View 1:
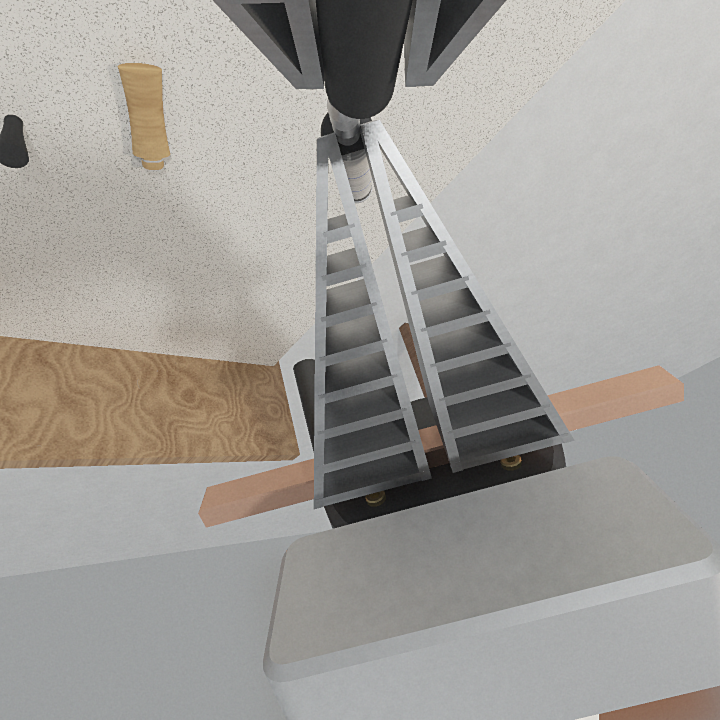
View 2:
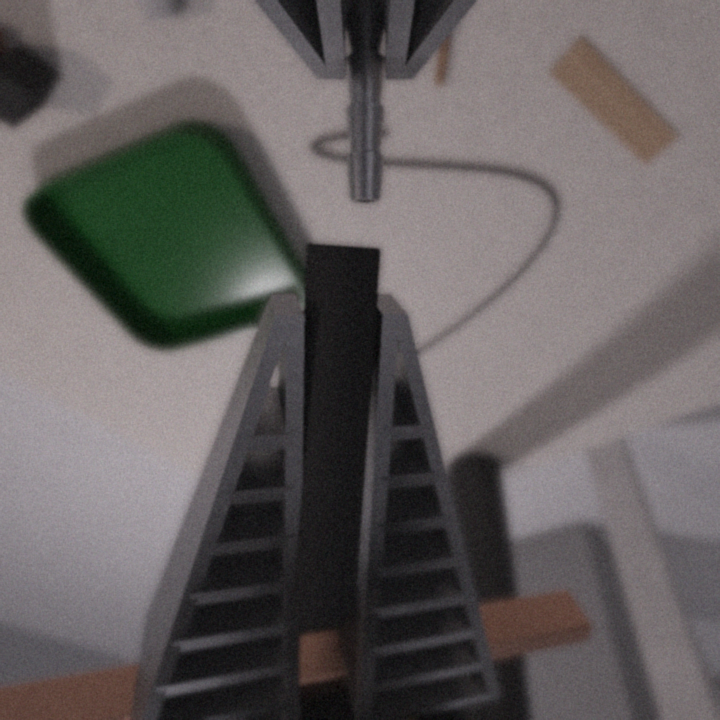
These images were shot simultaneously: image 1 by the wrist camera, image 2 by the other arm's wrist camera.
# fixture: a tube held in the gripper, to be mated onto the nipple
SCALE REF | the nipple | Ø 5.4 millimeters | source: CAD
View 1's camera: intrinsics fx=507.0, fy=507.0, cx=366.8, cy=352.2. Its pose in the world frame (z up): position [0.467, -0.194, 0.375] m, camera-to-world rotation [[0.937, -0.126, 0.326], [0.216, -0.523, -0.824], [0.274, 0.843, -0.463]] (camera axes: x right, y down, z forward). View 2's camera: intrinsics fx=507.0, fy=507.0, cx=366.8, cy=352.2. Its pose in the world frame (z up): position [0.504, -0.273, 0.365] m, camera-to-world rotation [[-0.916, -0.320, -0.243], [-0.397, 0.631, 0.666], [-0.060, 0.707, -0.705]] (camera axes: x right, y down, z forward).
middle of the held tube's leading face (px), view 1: [359, 83]
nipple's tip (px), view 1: [341, 95]
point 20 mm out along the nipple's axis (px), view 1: [332, 44]
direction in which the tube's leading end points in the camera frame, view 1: [-0.04, -0.09, 1.00]
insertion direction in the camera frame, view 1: [0.00, -0.19, 0.98]
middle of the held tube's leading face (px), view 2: [344, 245]
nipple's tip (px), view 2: [365, 201]
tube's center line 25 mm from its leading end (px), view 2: [334, 419]
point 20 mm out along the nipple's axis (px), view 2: [365, 346]
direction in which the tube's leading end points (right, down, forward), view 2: [0.07, -0.98, -0.21]
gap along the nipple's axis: 6.0 mm
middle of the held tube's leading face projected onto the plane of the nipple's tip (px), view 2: [343, 199]
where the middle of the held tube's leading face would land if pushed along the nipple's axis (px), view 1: [360, 96]
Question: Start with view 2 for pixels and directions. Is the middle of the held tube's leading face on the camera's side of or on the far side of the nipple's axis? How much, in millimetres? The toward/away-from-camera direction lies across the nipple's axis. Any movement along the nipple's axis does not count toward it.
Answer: 0.9 mm to the camera's side
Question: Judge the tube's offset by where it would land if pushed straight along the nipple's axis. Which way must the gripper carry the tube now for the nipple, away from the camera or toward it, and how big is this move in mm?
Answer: Away from the camera, 0.9 mm.
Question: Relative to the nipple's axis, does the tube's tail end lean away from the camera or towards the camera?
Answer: away
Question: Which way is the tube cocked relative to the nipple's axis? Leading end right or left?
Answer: right
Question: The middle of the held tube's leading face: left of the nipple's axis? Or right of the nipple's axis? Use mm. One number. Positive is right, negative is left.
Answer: -2.9
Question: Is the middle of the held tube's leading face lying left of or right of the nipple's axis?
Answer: left
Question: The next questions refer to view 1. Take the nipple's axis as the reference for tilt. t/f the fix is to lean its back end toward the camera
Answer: true
